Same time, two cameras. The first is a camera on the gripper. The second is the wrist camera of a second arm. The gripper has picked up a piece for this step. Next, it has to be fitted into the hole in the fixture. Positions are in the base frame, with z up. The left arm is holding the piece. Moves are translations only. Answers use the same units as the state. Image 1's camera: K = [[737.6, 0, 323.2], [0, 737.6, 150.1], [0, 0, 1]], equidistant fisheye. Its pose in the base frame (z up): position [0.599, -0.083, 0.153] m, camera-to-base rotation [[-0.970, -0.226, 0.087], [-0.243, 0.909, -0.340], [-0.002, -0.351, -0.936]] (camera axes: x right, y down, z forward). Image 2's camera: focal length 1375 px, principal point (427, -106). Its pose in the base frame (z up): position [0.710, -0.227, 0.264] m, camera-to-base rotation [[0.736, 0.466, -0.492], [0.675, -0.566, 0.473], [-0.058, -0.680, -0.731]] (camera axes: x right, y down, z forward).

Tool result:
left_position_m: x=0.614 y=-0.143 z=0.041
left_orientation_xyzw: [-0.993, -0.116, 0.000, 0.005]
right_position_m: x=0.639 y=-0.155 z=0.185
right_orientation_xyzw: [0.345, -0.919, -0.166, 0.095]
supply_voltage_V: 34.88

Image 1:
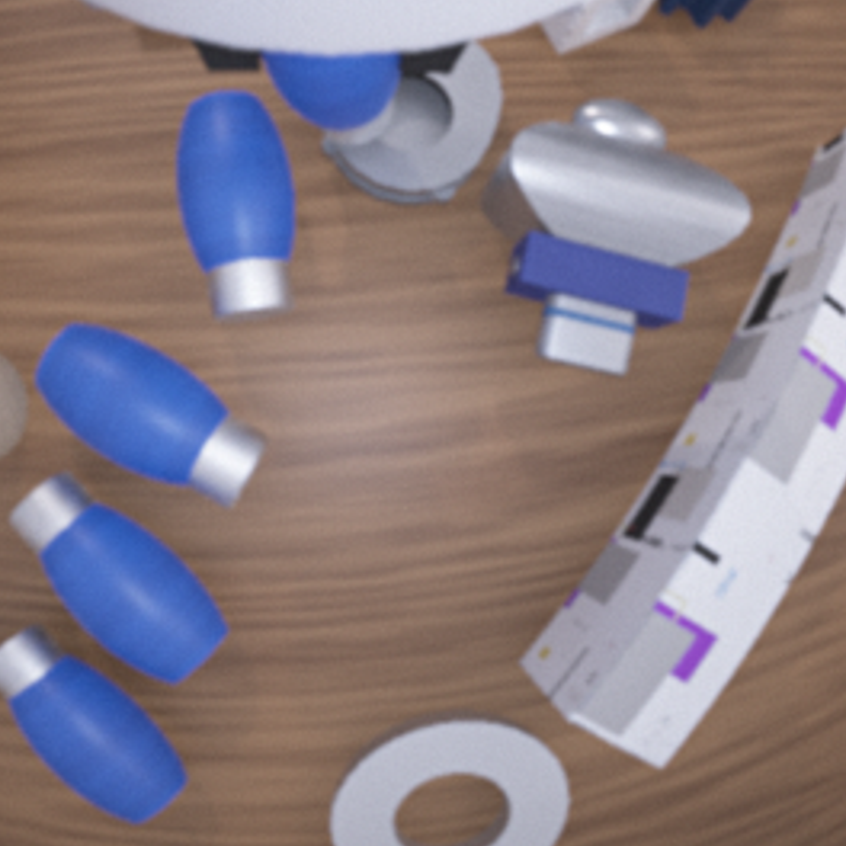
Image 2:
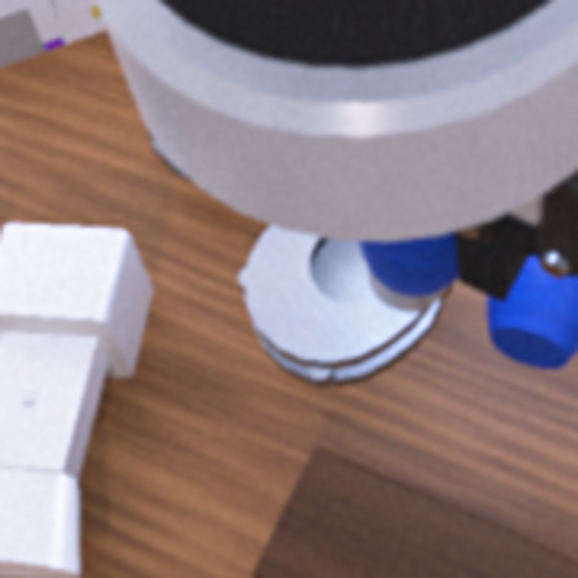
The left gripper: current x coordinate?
0.614
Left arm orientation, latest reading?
[-0.993, -0.116, 0.000, 0.005]
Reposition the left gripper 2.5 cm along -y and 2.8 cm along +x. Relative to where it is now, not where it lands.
x=0.028 y=-0.025 z=0.000
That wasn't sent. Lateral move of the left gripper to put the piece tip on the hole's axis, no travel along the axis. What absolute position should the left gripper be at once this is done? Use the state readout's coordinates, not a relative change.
x=0.603 y=-0.147 z=0.041
